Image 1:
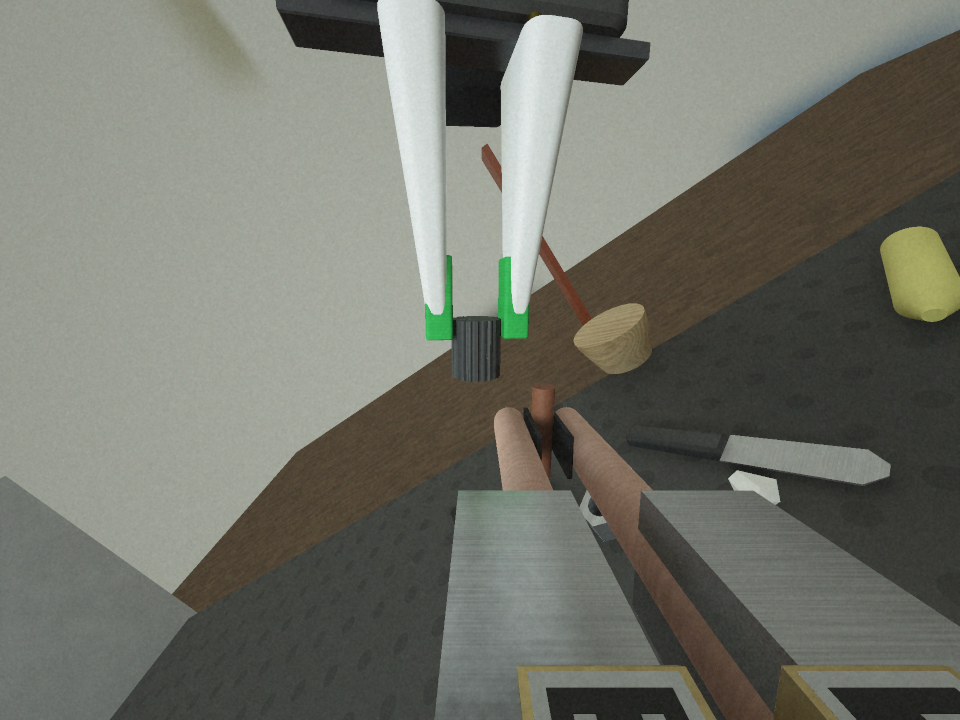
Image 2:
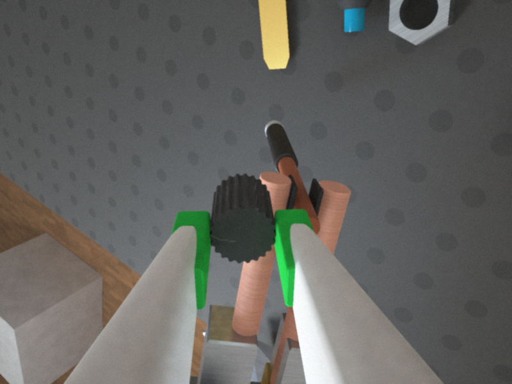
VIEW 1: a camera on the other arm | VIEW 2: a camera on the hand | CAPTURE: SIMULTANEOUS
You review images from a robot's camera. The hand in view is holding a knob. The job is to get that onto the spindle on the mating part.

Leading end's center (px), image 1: x=475, y=374
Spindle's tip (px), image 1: x=543, y=386
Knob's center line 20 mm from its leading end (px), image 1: x=476, y=326
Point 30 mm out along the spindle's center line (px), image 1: x=547, y=308
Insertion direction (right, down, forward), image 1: [-0.01, 0.98, 0.20]
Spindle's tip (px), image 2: x=308, y=227
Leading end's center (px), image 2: x=241, y=199
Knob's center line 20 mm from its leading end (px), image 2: x=242, y=229
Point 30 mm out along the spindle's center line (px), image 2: x=326, y=277
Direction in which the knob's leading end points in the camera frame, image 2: [-0.05, -0.44, 0.90]
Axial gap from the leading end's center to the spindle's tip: 2.2 mm
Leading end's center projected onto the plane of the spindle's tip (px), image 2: x=241, y=196
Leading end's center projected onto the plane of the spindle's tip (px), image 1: x=475, y=379
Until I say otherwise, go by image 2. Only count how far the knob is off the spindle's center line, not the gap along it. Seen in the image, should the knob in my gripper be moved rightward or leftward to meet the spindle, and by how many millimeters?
Rightward, 21.3 mm
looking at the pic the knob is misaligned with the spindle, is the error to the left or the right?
to the left
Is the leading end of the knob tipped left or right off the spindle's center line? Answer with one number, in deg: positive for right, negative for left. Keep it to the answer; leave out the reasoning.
1
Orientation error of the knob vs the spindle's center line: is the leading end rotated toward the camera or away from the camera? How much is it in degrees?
Toward, 1°
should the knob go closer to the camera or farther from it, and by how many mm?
farther from the camera, 18.0 mm
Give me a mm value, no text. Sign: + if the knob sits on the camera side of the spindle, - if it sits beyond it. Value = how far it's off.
18.0
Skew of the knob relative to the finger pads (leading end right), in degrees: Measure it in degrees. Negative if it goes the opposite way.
0
